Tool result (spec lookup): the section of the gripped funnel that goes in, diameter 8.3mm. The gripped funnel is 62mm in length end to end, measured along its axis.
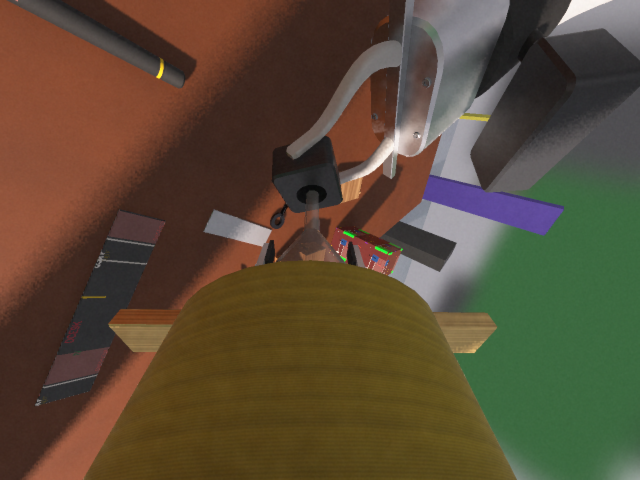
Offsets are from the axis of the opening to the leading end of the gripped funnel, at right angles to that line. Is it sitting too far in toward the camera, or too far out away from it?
Too far in toward the camera
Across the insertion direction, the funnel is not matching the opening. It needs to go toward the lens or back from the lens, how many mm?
Back from the lens, 3.5 mm.
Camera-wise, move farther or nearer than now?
Farther
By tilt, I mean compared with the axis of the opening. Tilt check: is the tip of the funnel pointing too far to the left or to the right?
right
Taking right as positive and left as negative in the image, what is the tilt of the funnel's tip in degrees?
4°
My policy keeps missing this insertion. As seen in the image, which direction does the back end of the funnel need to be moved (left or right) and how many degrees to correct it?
Right, 4 degrees
